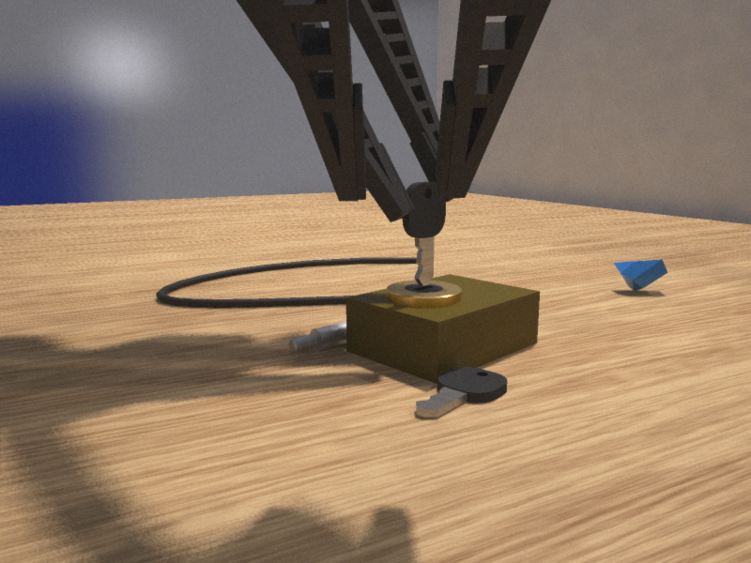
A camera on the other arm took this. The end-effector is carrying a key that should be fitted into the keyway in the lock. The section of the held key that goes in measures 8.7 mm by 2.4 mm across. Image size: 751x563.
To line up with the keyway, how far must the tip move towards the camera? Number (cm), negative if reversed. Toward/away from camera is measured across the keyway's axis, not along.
0.00

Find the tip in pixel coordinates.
[423, 284]

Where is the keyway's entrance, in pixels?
[423, 288]

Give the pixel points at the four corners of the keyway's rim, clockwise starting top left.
[412, 289], [428, 285], [434, 286], [418, 290]

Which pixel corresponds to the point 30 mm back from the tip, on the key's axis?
[424, 205]

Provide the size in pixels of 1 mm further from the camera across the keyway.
0.6

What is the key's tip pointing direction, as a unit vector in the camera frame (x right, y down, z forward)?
[0.01, 0.98, 0.20]

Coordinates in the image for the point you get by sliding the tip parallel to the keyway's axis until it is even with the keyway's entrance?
[423, 288]

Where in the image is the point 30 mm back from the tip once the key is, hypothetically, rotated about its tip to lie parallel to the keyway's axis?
[424, 205]

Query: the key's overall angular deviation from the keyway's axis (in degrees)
0°
